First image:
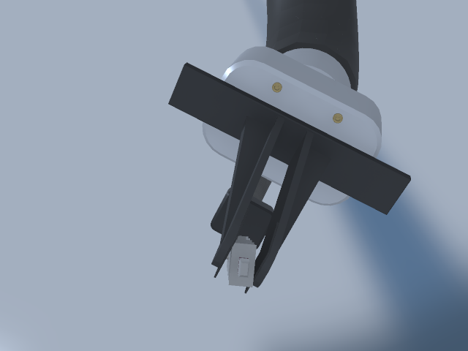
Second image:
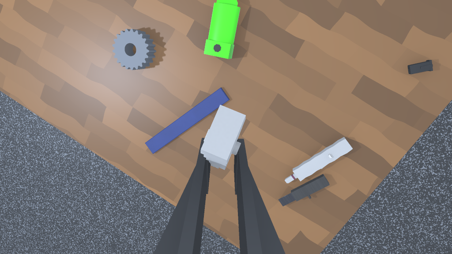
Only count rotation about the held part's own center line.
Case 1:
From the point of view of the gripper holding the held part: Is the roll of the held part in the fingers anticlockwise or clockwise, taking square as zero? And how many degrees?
clockwise, 21°
